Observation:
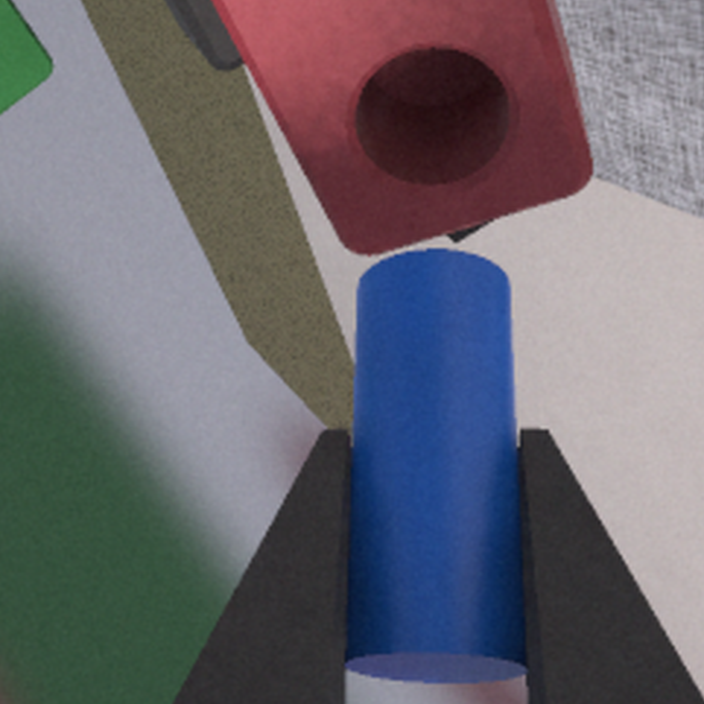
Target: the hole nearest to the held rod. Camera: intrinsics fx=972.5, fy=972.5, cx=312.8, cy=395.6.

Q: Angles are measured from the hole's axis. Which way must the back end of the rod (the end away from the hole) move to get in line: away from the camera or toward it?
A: Toward it
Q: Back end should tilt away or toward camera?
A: toward
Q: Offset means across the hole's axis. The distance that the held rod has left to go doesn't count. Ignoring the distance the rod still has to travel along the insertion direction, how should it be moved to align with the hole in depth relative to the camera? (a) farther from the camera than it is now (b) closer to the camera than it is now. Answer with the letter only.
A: b
